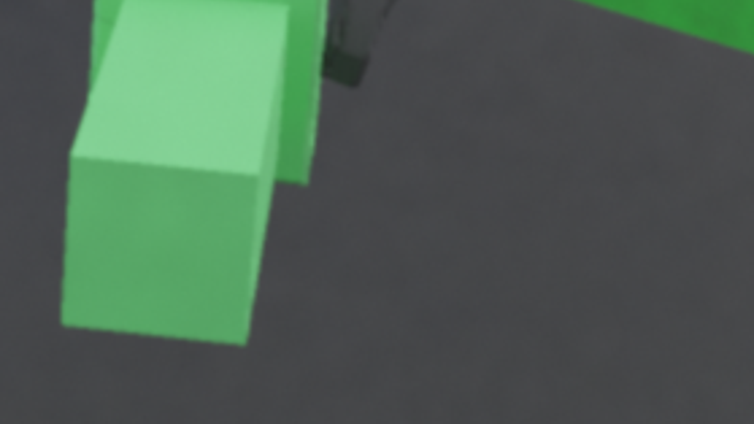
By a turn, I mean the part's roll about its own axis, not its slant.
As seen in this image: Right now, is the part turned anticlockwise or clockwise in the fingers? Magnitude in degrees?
Anticlockwise, 16 deg
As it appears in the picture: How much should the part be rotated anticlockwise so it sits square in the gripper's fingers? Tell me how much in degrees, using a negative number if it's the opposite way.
-16
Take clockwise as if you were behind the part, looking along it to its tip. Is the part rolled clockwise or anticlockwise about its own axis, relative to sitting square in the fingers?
Clockwise
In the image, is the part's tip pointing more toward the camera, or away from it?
Toward
